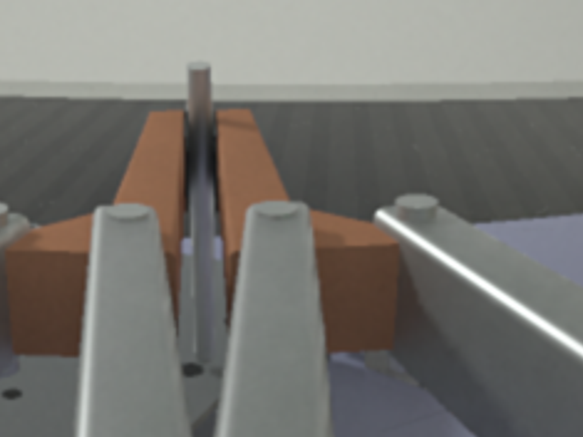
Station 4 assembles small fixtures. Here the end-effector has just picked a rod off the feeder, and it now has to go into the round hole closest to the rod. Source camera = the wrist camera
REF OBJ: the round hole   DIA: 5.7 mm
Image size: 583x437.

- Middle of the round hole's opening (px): (190, 369)
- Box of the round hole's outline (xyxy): [175, 362, 205, 377]
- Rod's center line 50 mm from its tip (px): (200, 122)
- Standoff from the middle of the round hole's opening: 1 mm
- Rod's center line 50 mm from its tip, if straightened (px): (202, 107)
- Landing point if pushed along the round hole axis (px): (204, 366)

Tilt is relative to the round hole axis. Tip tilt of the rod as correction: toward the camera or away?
As correction, the tip should be tilted 10° toward the camera.

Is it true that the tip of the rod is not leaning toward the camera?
Yes

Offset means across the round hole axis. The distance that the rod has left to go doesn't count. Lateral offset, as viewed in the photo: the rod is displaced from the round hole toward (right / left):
Right

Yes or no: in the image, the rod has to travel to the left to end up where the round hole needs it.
Yes

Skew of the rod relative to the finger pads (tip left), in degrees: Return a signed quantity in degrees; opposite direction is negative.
0
